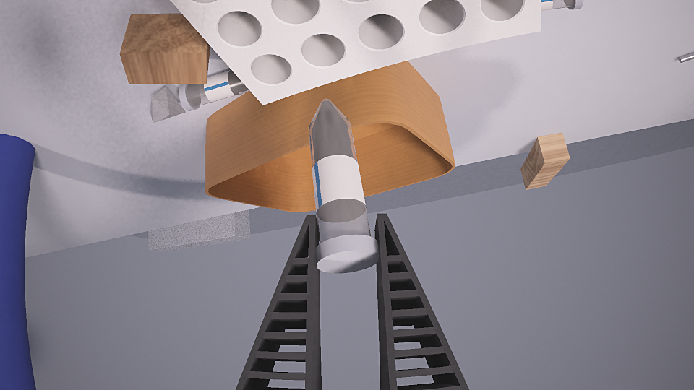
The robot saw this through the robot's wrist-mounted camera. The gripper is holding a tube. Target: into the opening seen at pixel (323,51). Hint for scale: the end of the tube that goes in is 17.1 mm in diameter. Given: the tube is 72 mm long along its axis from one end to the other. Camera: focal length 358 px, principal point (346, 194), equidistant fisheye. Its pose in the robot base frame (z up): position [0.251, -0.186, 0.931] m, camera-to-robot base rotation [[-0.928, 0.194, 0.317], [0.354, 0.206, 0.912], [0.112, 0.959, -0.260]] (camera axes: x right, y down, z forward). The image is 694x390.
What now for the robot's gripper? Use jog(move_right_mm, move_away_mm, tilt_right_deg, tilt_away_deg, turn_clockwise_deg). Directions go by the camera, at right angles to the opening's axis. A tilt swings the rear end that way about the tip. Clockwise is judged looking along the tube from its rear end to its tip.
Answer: jog(-1.8, -19.3, -6, 3, 0)

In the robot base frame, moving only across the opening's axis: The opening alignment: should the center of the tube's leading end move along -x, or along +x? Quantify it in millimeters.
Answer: -x, 6.7 mm

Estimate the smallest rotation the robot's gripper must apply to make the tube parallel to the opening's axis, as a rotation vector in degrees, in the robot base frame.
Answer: [0, 7, 2]

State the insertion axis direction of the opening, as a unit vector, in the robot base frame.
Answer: [0.00, 0.24, -0.97]
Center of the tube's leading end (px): (326, 102)
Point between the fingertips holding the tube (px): (346, 222)
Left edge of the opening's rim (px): (301, 51)
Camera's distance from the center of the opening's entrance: 14.9 cm
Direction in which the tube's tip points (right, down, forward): [-0.13, -0.85, 0.51]
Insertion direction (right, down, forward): [-0.02, -0.88, 0.47]
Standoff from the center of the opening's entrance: 10.8 mm
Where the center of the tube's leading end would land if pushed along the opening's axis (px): (326, 84)
